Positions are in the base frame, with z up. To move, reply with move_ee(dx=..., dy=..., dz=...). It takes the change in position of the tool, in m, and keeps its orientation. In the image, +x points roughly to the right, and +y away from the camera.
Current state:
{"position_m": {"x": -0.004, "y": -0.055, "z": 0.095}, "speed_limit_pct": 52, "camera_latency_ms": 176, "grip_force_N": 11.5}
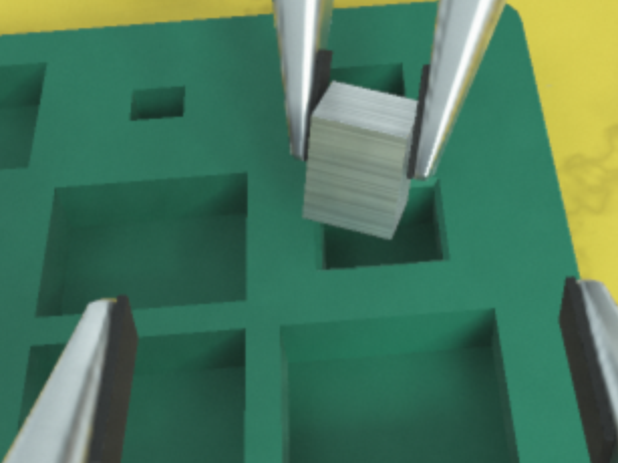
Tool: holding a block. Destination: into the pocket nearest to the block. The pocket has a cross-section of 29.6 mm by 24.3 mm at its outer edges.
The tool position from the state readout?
{"x": -0.004, "y": -0.055, "z": 0.095}
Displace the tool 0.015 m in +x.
move_ee(dx=0.015, dy=0.000, dz=0.000)
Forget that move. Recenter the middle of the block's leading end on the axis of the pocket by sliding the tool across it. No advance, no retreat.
move_ee(dx=0.006, dy=0.000, dz=0.000)
